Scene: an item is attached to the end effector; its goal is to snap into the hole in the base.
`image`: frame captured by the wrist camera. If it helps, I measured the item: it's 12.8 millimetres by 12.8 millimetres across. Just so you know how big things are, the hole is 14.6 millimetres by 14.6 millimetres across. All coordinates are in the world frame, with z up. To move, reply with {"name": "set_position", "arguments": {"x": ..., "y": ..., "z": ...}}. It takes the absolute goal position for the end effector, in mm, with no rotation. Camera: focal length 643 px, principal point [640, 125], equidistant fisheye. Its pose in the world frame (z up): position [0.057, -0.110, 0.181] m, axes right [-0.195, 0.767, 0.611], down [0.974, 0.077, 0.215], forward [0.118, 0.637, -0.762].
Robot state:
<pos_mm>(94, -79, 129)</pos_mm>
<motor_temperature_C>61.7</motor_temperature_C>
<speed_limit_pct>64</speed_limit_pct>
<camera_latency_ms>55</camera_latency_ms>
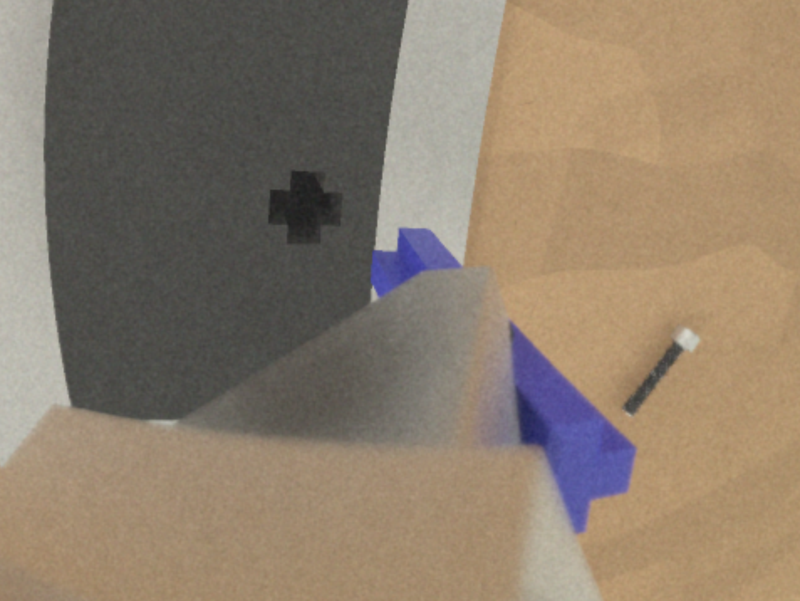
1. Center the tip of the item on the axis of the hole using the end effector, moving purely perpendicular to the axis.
{"name": "set_position", "arguments": {"x": 95, "y": -91, "z": 129}}
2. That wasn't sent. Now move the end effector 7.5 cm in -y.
{"name": "set_position", "arguments": {"x": 94, "y": -154, "z": 129}}
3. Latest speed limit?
64%
